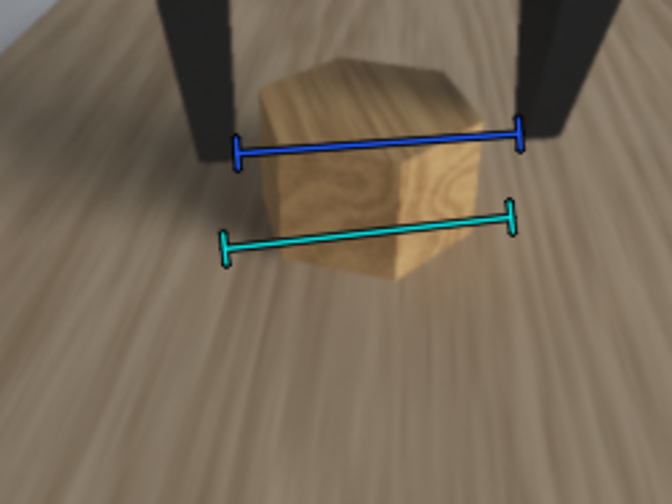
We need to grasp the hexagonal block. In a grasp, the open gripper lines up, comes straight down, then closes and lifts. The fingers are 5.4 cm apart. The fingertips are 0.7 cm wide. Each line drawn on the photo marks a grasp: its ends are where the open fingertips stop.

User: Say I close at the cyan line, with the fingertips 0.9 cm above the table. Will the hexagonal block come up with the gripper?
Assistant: No
